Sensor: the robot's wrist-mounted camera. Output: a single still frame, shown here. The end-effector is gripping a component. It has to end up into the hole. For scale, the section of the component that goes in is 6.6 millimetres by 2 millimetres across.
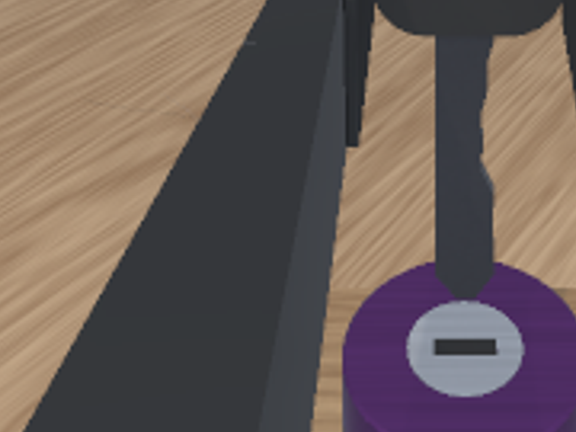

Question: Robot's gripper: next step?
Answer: It's lined up and straight, so slide it straight in.
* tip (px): [465, 291]
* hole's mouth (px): [465, 346]
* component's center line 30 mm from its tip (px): [467, 41]
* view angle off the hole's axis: 45.9°
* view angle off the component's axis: 47.6°
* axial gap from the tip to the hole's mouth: 7.1 mm
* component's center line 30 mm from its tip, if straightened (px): [466, 40]
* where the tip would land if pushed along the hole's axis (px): [465, 346]
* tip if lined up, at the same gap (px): [465, 291]
